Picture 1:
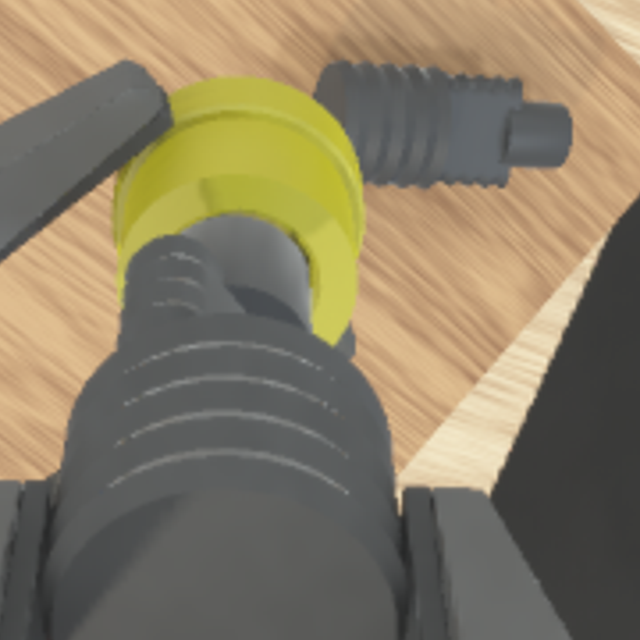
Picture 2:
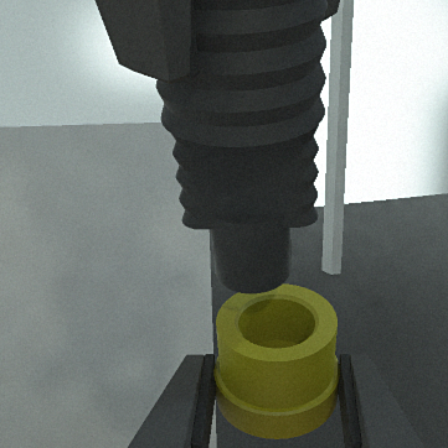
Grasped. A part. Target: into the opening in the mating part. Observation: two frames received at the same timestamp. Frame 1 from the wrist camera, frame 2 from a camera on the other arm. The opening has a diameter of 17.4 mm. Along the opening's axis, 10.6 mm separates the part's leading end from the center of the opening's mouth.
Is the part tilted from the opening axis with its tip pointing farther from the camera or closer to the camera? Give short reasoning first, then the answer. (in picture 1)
Tip at (232, 282)
50 mm back along its center line: (226, 552)
If it were straight, that would be at (226, 567)
The difference has a component of 15.0 px closer to the camera
At about 9.45 px/mm, that's 15.0 / 9.45 = 1.6 mm
Its rear end leans asin(1.6 / 50) = 2° that way, so its tip points farther from the camera
=> farther
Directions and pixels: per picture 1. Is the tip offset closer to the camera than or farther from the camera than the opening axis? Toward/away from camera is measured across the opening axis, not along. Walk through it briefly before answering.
Picture 1: tip at (232, 282), opening at (237, 285)
Picture 2: tip at (253, 272), opening at (276, 319)
Let g be the gap along the axis, d the offset away from picture 1's camera, and s the offset to the right in picture 1
s ≈ -0.5 mm
In picture 1 it looks -0.3 mm out along the axis: 0.48 g + 0.88 d = -0.3
In picture 2 it looks 10.3 mm out along the axis: 0.77 g - 0.41 d + 0.5 s = 10.3
Solving: g = 10.5 mm, d = -6.1 mm
=> closer
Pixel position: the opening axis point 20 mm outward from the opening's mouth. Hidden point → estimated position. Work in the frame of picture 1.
(235, 378)
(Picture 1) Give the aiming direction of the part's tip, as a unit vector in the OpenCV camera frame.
[-0.01, -0.56, 0.83]
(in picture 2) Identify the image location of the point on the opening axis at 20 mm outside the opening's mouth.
(276, 244)
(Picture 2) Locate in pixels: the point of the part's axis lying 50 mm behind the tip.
(237, 24)
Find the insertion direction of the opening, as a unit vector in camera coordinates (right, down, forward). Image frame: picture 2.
[0.00, 0.73, 0.68]
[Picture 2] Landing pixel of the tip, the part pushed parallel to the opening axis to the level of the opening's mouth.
(254, 310)
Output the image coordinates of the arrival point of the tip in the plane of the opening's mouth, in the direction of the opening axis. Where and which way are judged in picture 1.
(233, 236)
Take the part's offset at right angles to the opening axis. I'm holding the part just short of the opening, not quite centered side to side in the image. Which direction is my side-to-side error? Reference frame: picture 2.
Leftward.
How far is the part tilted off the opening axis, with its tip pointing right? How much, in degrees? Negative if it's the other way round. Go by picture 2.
1
